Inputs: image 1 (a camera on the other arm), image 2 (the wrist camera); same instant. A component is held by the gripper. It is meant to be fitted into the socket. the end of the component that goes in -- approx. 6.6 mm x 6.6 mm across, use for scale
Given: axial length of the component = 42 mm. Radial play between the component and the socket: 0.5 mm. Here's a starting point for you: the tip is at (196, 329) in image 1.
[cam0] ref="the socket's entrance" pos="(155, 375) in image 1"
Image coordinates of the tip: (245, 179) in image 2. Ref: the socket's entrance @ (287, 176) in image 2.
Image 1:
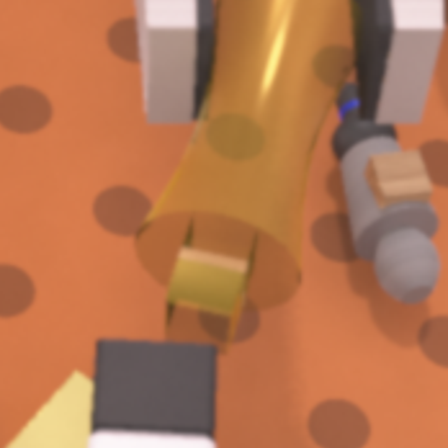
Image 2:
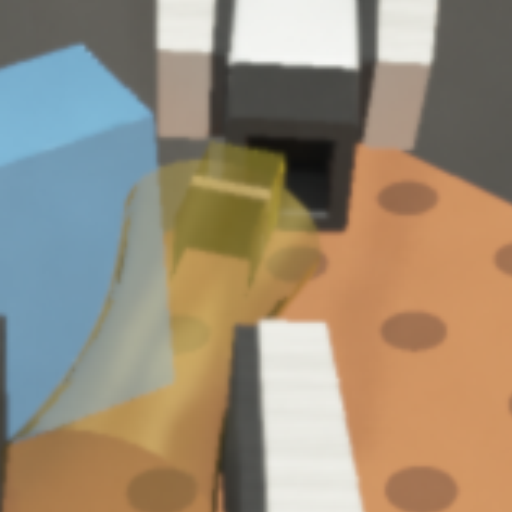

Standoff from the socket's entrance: 4 mm

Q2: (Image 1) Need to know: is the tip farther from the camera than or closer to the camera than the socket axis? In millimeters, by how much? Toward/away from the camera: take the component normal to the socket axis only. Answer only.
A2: Closer, 2 mm
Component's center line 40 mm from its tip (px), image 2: (109, 487)
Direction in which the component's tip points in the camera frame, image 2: [0.29, -0.70, 0.66]
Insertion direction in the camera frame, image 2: [0.08, -0.71, 0.70]

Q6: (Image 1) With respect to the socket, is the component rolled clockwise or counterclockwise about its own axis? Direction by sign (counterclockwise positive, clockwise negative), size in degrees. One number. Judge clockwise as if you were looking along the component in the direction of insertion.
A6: -1
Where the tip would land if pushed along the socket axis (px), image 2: (246, 153)

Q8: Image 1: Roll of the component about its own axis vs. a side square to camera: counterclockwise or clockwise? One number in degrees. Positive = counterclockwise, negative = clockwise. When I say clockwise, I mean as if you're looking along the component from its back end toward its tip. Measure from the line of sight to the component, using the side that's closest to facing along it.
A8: -8
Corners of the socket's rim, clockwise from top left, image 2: (248, 138), (333, 142), (326, 214), (243, 209)
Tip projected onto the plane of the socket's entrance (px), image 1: (195, 364)

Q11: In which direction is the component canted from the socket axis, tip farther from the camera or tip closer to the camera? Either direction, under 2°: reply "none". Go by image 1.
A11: none

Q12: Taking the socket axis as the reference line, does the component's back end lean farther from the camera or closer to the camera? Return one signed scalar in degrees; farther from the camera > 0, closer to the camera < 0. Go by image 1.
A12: 2
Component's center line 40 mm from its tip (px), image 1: (286, 37)

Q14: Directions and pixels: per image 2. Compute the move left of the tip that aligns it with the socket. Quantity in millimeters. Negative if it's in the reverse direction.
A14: -4

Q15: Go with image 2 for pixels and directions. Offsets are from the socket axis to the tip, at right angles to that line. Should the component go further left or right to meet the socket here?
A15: right

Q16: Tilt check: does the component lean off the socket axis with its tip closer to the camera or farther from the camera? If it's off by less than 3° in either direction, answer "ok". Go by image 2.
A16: ok
